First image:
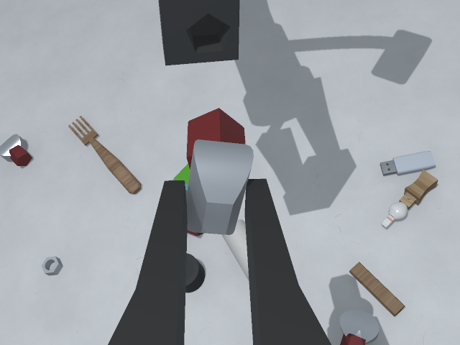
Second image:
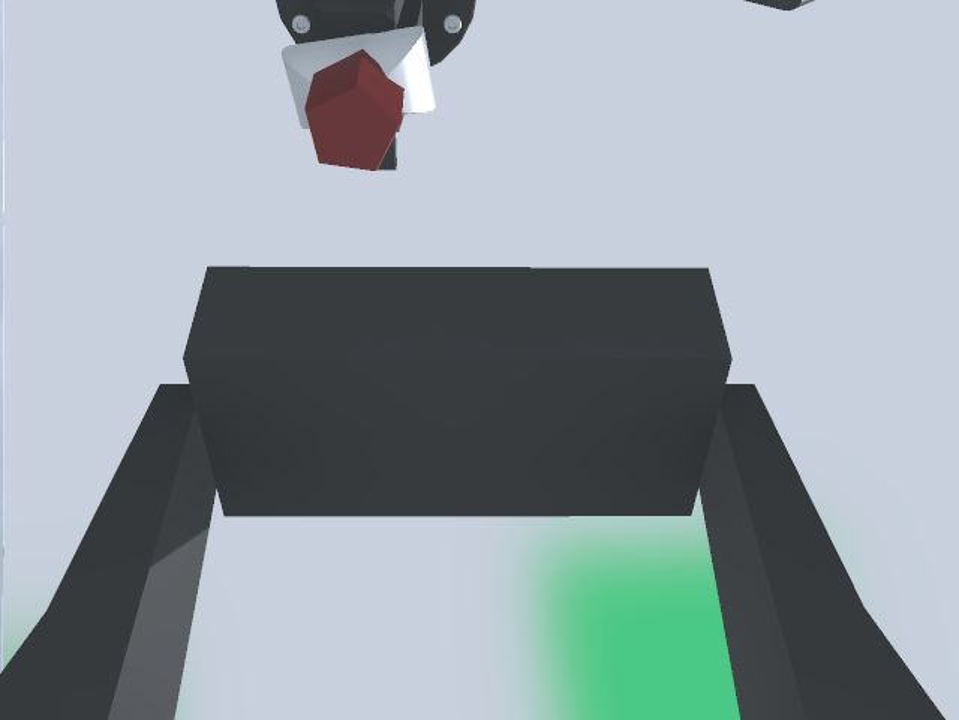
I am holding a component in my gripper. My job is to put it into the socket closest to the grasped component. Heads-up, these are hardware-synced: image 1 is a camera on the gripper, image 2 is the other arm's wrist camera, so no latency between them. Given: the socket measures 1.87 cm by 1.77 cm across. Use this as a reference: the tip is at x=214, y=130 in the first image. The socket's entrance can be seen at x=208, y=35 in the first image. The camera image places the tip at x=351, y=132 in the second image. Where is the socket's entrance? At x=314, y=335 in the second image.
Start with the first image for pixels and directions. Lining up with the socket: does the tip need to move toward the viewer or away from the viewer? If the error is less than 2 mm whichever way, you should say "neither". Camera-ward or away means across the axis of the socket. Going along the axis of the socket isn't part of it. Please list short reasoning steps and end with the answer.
The first image: tip at x=214, y=130, socket at x=208, y=35
The second image: tip at x=351, y=132, socket at x=314, y=335
Let g be the gap along the axis, d the offset away from the first image's camera, and s the offset to the right in the first image
s ≈ -6.1 mm
In the first image it looks 29.4 mm out along the axis: 0.49 g + 0.87 d + 0.02 s = 29.4
In the second image it looks 39.0 mm out along the axis: 0.69 g - 0.01 d + 0.72 s = 39.0
Solving: g = 62.9 mm, d = -1.5 mm
Answer: neither
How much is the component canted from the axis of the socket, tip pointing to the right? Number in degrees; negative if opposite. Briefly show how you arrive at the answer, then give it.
Tip at x=214, y=130
30 mm back along its center line: x=216, y=197
If it were straight, that would be at x=229, y=195
The difference has a component of 13.4 px to the left
At about 3.5 px/mm, that's 13.4 / 3.5 = 3.8 mm
Its tail end leans asin(3.8 / 30) = 7° that way, so its tip points to the right
Answer: 7
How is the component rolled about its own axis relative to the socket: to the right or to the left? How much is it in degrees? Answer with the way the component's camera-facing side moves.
9° right
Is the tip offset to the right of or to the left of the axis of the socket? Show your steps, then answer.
Tip at x=214, y=130, socket at x=208, y=35
Gap along the axis ≈ 62.5 mm
Pushed straight in, it lands at x=193, y=36
Its miss has a component of 14.6 px to the left
Scale that way ≈ 2.4 px/mm
Offset = 14.6 / 2.4 = 6.1 mm
Answer: Left
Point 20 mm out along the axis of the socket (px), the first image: x=215, y=60
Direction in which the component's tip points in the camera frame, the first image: [-0.03, -0.70, 0.71]
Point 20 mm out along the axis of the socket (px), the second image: x=327, y=247
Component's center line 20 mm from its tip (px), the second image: x=358, y=90
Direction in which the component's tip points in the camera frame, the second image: [0.02, 0.61, -0.79]
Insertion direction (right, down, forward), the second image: [0.01, 0.70, -0.71]
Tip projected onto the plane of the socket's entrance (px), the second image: x=319, y=365
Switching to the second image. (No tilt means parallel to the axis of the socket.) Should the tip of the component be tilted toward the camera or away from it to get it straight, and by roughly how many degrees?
Away from the camera, 7°
